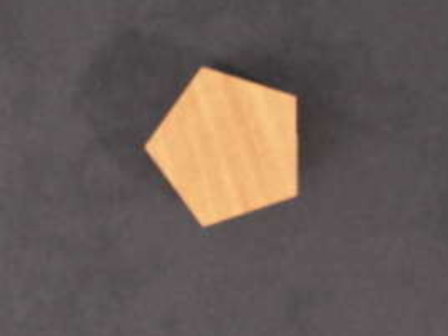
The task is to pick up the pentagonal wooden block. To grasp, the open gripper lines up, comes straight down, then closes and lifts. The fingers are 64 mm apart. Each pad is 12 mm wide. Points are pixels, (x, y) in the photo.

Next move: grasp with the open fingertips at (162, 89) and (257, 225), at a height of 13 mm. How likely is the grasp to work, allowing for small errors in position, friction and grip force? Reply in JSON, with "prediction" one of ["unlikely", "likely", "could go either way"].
{"prediction": "likely"}
